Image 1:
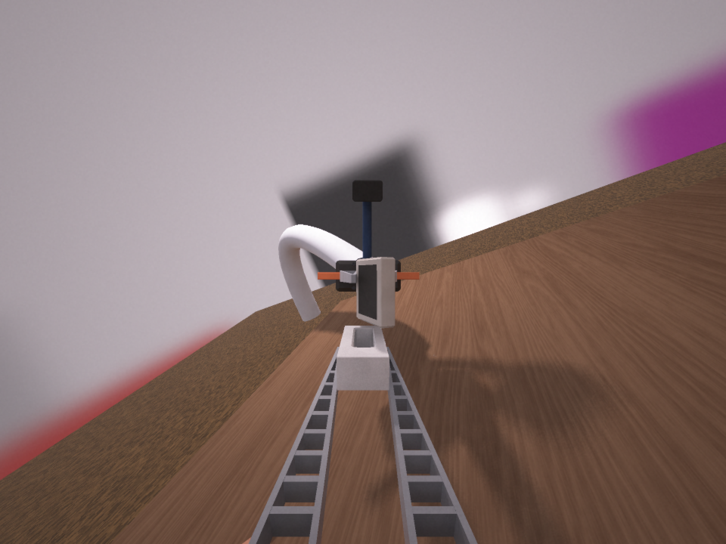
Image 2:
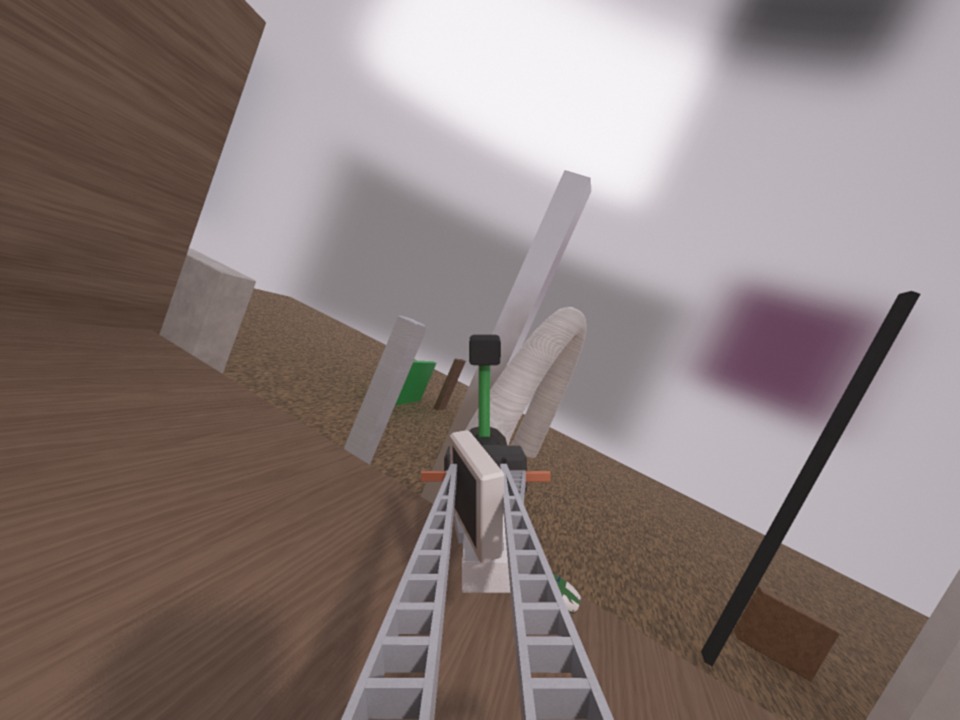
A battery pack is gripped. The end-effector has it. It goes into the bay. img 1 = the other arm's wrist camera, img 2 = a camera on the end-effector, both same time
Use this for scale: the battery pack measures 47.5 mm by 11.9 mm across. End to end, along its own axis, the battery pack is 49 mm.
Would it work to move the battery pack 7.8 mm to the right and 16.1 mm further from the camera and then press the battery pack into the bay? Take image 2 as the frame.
Not yet. Swing the battery pack's tail end 3 deg further from the camera, pivoting on its leading end. Turn it 22 deg clockwise, as seen from its tail end. Then make that move, and guide it straight in.

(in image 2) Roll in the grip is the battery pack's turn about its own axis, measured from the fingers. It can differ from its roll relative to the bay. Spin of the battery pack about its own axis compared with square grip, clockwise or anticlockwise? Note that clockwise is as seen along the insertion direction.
Anticlockwise
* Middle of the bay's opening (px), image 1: [363, 336]
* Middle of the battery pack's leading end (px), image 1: [374, 322]
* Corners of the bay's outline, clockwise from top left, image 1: [355, 327], [372, 327], [374, 346], [352, 346]
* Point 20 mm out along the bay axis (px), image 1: [363, 307]
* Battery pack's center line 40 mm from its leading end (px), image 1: [374, 269]
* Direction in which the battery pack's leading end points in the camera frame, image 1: [0.00, 1.00, 0.00]
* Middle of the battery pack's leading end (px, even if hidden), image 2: [474, 530]
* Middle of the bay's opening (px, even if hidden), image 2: [488, 521]
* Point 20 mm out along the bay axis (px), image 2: [488, 490]
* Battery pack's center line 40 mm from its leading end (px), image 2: [474, 465]
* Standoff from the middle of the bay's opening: 6.1 mm
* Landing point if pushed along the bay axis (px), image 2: [474, 540]
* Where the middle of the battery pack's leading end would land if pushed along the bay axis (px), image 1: [374, 330]
